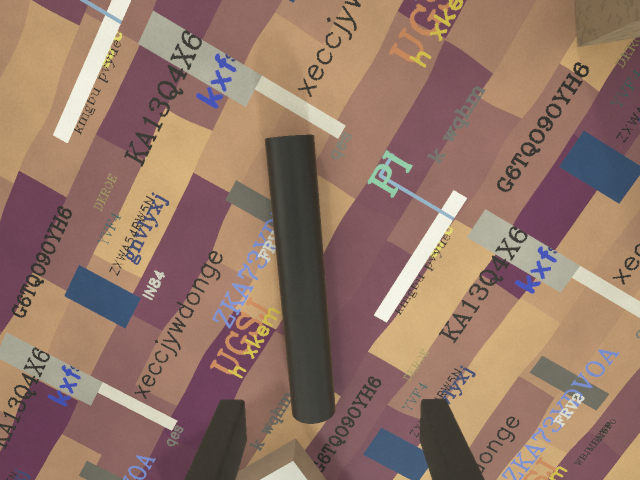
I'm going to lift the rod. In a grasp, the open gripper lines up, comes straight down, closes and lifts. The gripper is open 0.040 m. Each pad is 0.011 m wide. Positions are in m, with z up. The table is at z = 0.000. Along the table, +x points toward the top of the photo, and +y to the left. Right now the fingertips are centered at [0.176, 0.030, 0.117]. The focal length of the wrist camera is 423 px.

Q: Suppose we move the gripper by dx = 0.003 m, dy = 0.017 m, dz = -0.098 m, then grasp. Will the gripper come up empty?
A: Yes
